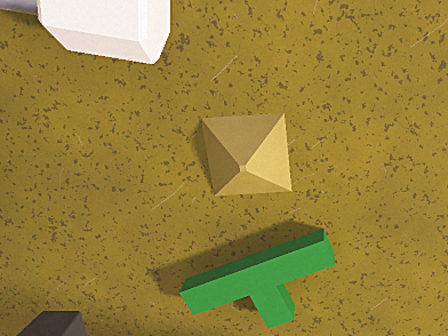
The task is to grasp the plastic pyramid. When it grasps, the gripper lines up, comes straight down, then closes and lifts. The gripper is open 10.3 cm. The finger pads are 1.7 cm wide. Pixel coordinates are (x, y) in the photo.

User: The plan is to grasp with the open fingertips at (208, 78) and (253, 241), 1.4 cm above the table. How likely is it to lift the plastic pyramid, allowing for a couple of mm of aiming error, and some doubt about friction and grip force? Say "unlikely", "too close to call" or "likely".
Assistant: unlikely
